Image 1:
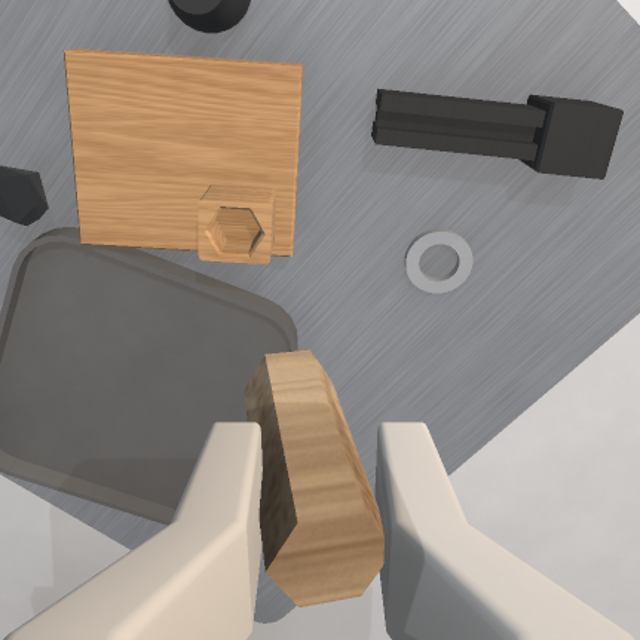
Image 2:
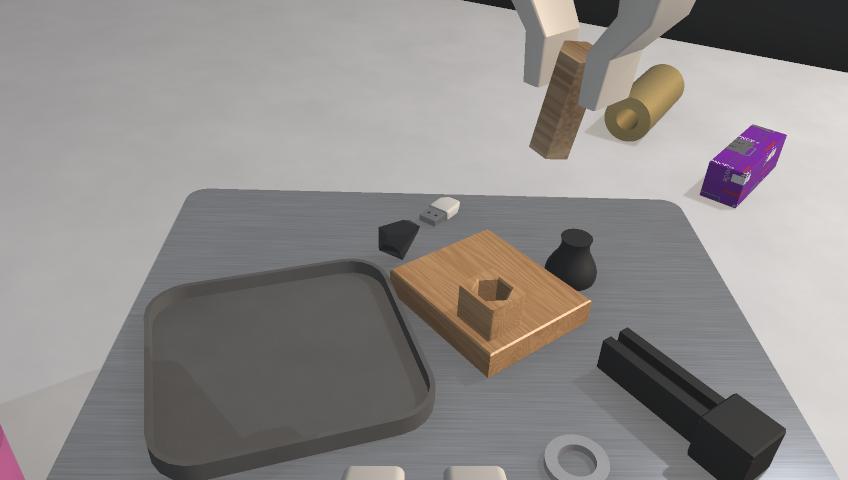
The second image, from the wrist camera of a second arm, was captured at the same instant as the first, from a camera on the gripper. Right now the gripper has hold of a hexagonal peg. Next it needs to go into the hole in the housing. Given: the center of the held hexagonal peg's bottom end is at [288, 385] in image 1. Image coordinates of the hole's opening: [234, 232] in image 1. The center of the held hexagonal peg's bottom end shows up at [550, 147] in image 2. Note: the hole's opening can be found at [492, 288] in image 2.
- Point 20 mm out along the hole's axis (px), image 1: [226, 254]
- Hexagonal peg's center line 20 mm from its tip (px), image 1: [304, 453]
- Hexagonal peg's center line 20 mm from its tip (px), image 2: [565, 103]
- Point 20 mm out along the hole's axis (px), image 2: [496, 255]
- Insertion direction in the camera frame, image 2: [-0.04, 0.82, 0.57]
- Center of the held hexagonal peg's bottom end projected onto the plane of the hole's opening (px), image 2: [524, 314]
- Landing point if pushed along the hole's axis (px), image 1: [301, 237]
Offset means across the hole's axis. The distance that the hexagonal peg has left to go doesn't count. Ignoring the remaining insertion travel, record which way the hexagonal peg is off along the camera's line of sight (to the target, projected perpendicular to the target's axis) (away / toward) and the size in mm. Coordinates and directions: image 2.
Toward, 15.5 mm
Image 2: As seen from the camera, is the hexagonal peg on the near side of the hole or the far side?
near
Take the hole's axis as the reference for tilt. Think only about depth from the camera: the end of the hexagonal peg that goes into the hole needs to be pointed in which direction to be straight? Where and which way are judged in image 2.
Toward the camera
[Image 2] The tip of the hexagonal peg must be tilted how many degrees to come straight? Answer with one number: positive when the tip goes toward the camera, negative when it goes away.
+7°
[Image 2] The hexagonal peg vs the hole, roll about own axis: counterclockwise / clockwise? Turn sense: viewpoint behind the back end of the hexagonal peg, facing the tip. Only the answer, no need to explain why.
Counterclockwise
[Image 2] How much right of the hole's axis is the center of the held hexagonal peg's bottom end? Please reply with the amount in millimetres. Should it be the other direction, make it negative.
16.6
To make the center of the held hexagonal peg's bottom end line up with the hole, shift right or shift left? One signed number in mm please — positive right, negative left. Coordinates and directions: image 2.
-16.6
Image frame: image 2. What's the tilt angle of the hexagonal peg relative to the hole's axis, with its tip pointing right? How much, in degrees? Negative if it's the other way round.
-9
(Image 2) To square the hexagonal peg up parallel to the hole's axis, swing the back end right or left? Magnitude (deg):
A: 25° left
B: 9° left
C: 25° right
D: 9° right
B
